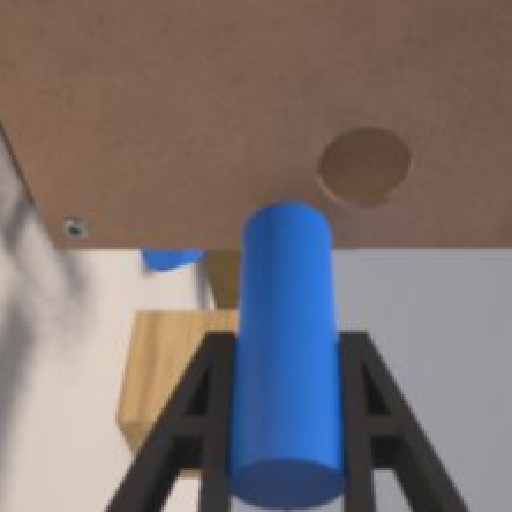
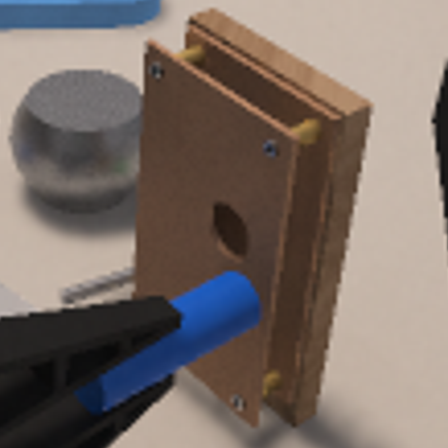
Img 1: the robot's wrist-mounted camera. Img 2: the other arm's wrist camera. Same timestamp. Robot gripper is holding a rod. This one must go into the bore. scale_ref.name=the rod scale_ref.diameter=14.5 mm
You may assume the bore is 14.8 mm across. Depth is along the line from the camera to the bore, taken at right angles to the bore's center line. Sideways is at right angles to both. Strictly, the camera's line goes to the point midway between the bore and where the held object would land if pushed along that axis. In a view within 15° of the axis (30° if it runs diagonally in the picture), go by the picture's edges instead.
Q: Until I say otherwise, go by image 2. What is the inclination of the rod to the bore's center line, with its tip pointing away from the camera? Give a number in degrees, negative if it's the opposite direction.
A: 1
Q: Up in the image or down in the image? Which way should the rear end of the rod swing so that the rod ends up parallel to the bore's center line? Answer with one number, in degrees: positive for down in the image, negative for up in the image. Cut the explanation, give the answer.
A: 0
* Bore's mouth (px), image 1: (364, 170)
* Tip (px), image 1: (286, 237)
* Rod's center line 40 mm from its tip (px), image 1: (286, 447)
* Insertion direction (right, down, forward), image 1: [0.01, -0.80, 0.60]
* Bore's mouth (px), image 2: (228, 231)
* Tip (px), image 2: (240, 299)
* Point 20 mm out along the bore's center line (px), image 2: (163, 263)
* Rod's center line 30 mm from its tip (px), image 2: (141, 352)
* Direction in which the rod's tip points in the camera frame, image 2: [0.75, -0.30, 0.59]
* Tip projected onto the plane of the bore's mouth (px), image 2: (252, 293)
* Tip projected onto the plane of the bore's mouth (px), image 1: (287, 222)
